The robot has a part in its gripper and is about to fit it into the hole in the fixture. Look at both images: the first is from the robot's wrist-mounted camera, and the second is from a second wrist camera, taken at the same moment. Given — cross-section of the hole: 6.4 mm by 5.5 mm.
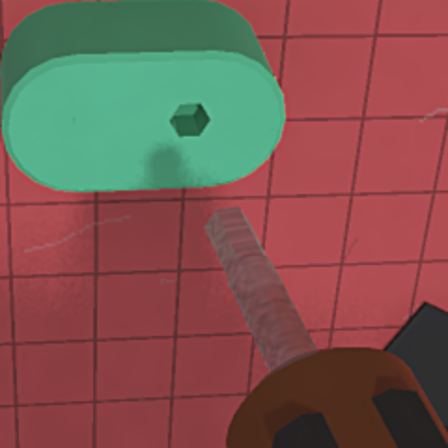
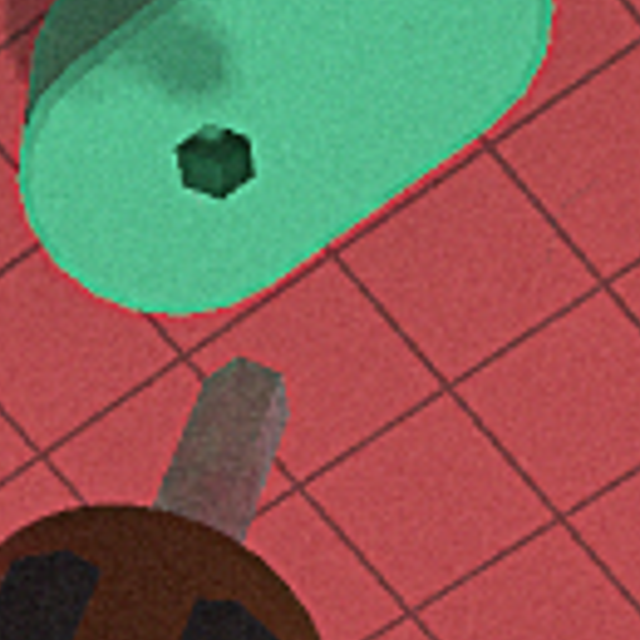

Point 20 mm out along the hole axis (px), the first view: (210, 188)
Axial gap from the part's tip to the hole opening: 33.1 mm
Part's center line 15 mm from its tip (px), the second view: (204, 506)

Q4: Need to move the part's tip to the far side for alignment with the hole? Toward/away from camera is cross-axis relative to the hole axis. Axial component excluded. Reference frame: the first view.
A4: Yes

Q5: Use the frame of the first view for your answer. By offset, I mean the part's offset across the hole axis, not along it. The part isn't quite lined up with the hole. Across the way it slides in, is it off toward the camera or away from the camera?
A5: toward
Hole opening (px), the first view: (189, 120)
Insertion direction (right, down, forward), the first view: [-0.12, -0.55, 0.82]
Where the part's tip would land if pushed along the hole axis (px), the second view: (242, 187)
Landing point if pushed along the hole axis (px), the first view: (189, 103)

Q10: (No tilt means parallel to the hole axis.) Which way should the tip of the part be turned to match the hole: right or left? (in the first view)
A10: Right

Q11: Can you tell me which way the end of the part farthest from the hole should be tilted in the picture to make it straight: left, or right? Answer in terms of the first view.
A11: Left
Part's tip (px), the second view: (248, 393)
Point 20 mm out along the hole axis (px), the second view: (216, 277)
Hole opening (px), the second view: (215, 161)
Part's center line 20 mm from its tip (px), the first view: (278, 329)

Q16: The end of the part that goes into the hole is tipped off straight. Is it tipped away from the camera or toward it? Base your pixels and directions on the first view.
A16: toward
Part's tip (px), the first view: (225, 221)
